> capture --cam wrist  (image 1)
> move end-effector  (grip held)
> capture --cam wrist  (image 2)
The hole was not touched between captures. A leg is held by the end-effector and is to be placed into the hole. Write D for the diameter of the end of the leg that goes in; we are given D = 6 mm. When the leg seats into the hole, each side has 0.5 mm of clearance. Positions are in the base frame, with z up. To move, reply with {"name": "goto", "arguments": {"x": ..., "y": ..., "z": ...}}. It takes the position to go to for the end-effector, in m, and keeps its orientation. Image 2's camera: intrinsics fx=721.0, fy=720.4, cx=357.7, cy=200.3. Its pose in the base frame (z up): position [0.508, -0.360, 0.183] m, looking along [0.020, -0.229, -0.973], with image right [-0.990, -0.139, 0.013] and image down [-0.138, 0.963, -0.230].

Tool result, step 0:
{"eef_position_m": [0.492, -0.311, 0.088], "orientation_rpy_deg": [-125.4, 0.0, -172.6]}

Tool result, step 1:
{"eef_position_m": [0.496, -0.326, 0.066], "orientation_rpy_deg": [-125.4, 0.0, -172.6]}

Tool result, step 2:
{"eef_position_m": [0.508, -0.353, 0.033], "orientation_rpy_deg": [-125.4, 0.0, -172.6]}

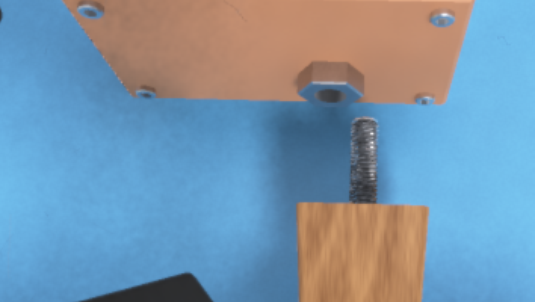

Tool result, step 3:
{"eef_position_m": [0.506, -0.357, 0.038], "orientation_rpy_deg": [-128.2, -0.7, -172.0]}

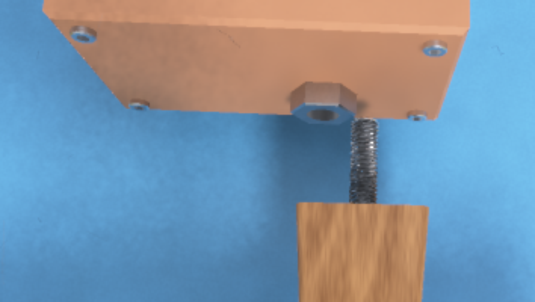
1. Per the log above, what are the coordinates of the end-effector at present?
[0.506, -0.357, 0.038]
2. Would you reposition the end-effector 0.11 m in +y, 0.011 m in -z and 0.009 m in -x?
{"name": "goto", "arguments": {"x": 0.497, "y": -0.247, "z": 0.027}}
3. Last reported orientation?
[-128.2, -0.7, -172.0]
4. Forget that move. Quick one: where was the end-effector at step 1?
[0.496, -0.326, 0.066]
